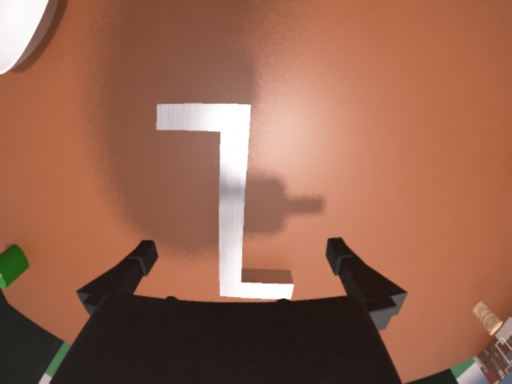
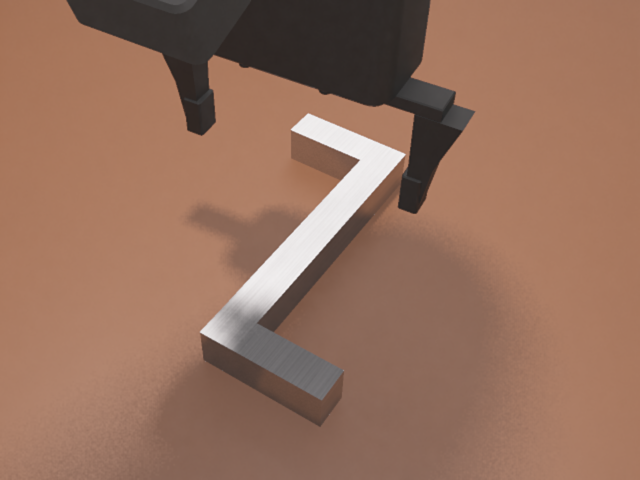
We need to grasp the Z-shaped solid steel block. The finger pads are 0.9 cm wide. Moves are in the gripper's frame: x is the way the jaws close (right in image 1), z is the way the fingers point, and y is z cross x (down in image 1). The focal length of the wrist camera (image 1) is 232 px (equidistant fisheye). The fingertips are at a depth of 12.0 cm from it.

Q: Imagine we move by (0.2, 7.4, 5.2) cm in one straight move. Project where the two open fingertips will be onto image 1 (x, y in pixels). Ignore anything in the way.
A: (198, 286) and (302, 285)

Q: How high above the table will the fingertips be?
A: 0.6 cm

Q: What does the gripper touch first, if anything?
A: Nothing
